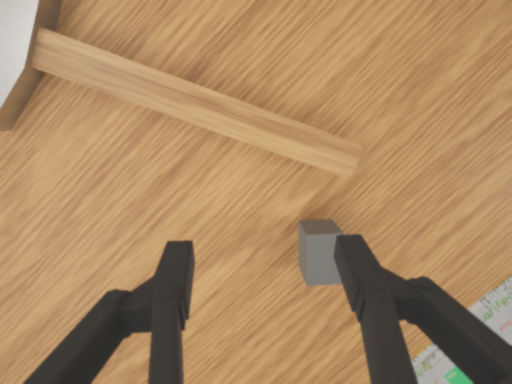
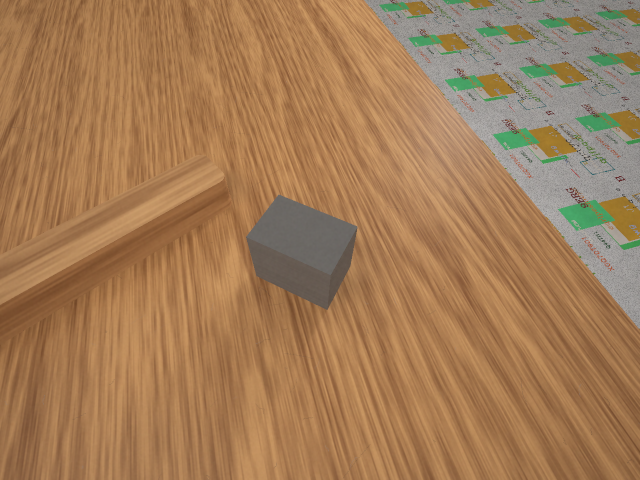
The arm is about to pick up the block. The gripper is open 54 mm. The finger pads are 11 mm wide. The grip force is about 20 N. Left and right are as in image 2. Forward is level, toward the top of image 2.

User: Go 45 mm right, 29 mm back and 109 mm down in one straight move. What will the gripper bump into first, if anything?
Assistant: Nothing
